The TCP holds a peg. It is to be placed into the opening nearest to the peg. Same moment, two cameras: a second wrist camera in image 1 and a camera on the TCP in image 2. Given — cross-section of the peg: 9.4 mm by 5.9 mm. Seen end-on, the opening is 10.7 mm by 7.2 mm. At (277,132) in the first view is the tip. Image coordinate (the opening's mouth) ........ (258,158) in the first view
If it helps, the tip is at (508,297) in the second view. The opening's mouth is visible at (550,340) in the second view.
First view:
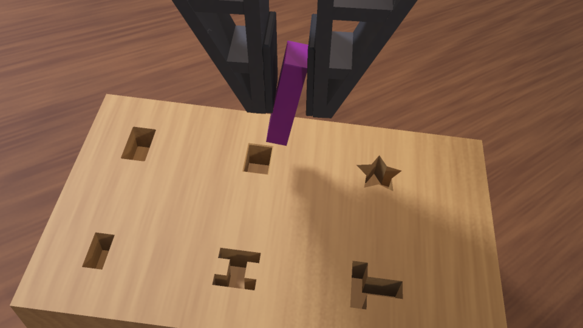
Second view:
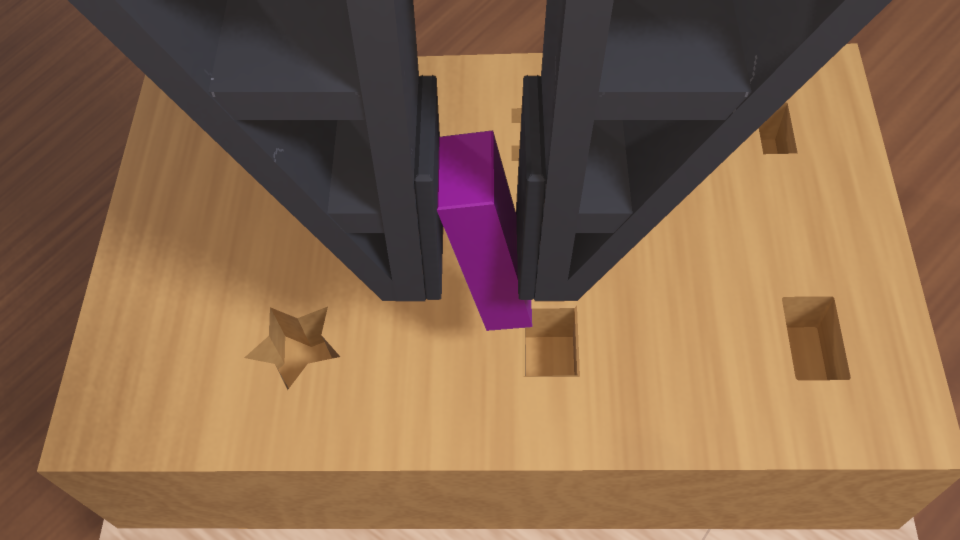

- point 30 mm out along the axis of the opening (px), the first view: (259,86)
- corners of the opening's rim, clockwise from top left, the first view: (249,143), (272,146), (267,173), (243,170)
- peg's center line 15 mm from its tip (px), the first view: (287,94)
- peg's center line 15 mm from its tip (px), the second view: (488,238)
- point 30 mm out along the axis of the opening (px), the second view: (552,221)
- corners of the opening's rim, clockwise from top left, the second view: (524,307), (574,306), (577,374), (525,374)
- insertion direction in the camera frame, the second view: [0.06, 0.52, 0.85]
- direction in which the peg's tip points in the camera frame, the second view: [0.18, 0.49, 0.85]
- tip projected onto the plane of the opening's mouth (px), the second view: (511,341)
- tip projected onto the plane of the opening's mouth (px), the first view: (276,160)
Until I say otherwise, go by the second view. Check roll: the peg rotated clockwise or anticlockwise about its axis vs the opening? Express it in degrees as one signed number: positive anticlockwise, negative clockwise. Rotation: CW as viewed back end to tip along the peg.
+1
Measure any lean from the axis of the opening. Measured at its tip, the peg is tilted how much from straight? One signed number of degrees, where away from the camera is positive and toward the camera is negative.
+2°
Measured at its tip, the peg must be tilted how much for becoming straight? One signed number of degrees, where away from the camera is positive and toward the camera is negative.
-2°
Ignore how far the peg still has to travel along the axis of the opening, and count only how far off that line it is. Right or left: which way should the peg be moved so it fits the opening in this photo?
right
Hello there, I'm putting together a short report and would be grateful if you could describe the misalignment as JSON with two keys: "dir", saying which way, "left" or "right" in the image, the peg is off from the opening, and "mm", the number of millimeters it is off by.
{"dir": "left", "mm": 5}
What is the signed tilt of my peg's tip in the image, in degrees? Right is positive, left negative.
7°
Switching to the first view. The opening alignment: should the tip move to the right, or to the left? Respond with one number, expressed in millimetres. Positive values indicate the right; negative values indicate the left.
-5
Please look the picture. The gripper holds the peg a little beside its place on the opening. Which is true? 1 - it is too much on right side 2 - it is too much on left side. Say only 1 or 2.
1
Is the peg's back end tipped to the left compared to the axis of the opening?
no
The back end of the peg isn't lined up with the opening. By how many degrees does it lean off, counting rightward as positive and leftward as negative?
+7°
